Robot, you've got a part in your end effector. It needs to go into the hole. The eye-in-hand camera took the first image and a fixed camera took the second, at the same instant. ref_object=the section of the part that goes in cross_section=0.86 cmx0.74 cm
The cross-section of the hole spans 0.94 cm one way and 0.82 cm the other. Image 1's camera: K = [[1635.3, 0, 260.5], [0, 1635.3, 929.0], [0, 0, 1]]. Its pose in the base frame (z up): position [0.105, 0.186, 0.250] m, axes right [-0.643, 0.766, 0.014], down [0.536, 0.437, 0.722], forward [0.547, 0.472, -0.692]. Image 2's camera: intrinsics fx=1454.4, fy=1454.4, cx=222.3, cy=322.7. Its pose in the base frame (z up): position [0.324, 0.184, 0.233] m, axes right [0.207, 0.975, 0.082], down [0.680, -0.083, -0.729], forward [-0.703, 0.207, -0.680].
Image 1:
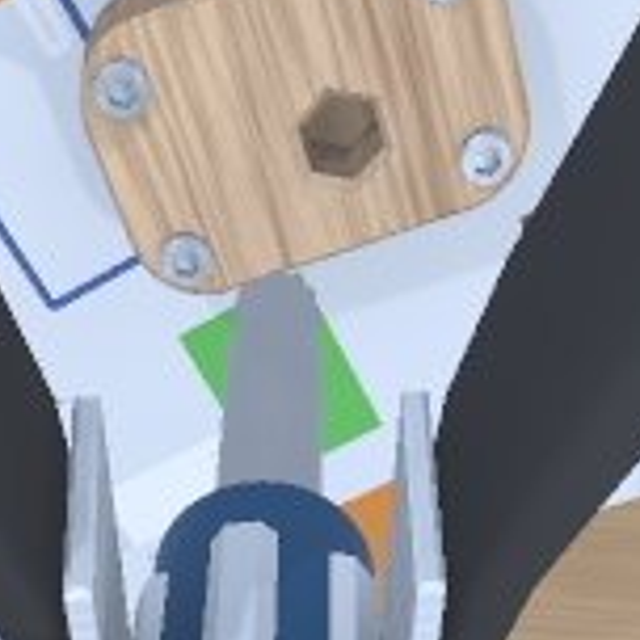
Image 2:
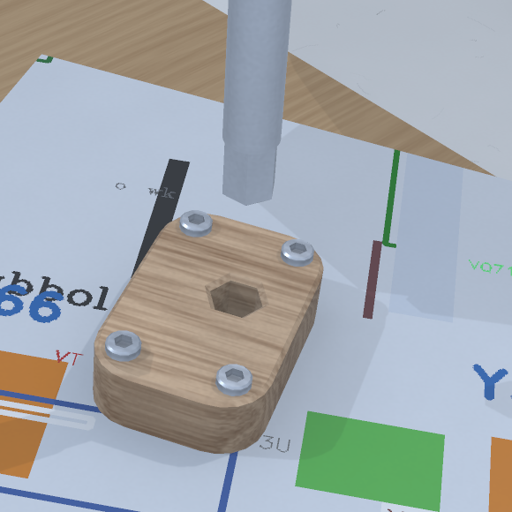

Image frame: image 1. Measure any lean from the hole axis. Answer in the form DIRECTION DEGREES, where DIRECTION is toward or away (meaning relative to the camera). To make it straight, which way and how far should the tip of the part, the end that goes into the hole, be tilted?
toward 2
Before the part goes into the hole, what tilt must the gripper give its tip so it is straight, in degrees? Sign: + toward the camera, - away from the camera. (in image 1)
+2°
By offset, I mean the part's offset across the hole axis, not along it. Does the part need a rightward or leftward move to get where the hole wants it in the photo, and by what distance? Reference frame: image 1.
Rightward, 7.9 mm
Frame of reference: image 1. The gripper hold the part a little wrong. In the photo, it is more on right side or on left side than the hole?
Left side
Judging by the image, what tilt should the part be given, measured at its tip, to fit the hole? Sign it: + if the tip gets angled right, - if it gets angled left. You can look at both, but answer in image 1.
-2°
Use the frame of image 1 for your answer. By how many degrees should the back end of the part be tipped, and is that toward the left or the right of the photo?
2°, toward the right.
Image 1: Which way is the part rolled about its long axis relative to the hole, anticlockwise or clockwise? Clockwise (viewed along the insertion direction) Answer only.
Clockwise
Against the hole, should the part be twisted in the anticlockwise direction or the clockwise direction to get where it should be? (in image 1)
anticlockwise
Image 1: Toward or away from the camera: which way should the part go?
Toward the camera
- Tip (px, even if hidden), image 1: (277, 310)
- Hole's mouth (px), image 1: (341, 140)
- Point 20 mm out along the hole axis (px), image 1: (351, 220)
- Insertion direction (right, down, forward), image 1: [-0.01, -0.72, 0.69]
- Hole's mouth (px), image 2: (236, 294)
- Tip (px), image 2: (248, 190)
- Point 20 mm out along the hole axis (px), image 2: (247, 201)
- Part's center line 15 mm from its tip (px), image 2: (253, 108)
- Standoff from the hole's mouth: 28.9 mm
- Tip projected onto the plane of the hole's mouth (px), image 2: (231, 330)
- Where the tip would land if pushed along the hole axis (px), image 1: (271, 186)
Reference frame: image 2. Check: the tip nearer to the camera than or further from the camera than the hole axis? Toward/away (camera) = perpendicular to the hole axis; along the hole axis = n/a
Nearer
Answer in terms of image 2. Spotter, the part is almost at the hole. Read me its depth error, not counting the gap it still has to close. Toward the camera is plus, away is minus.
+8.8 mm
